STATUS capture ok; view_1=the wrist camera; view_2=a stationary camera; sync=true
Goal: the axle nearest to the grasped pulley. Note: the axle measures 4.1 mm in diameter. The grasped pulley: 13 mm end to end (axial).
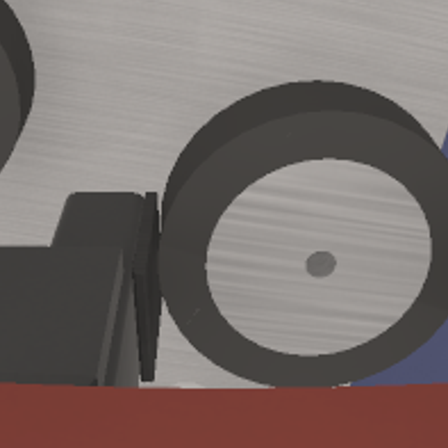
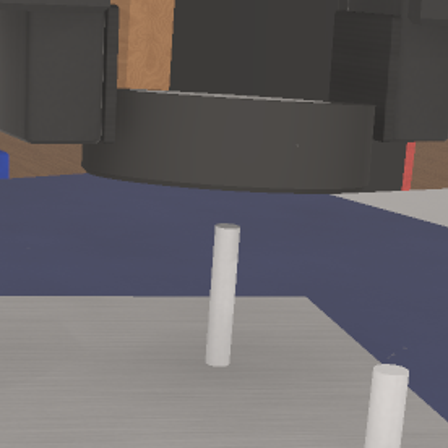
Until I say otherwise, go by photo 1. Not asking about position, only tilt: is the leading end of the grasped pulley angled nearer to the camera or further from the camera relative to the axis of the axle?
further
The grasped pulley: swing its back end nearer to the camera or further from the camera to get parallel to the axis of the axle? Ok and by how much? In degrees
further, 5 deg
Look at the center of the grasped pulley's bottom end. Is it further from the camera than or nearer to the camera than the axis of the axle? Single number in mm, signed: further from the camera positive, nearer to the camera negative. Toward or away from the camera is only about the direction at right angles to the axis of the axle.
-0.6
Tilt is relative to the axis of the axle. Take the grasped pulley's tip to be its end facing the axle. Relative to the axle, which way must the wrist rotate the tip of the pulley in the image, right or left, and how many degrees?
Right, 3 degrees
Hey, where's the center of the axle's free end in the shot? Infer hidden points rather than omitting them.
[310, 195]
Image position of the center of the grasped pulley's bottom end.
[308, 220]
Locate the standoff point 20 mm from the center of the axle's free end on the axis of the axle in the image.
[322, 268]
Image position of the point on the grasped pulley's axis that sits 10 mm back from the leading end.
[317, 252]
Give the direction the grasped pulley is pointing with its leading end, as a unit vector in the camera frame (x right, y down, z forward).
[-0.04, -0.43, 0.90]
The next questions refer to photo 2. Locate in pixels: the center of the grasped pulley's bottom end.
[224, 179]
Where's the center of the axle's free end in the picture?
[227, 226]
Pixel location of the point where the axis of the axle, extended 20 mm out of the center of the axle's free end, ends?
[237, 105]
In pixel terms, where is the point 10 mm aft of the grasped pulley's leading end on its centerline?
[228, 117]
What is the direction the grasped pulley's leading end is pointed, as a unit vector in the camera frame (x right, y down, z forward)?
[-0.06, 0.98, 0.19]
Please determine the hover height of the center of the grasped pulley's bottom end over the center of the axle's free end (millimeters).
7.8 mm
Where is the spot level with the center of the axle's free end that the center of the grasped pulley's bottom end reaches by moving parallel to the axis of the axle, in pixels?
[220, 225]
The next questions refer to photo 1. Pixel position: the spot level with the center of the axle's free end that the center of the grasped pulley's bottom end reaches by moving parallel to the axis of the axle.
[303, 193]
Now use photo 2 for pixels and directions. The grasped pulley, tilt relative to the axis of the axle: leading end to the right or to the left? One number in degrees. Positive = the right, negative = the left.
1
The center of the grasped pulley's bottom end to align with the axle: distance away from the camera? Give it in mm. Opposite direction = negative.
0.1
